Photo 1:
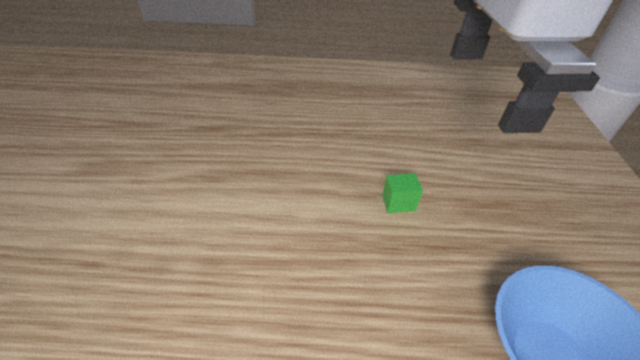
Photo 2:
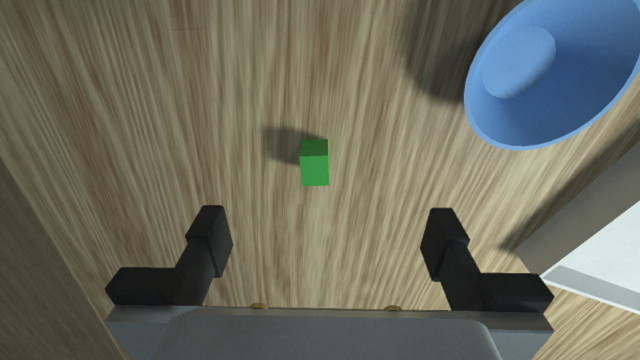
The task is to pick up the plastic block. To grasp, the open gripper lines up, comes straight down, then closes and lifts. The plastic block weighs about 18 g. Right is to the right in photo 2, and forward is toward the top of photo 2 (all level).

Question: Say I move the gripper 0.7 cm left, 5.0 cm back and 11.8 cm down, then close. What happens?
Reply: It's held firmly, and lifts cleanly.
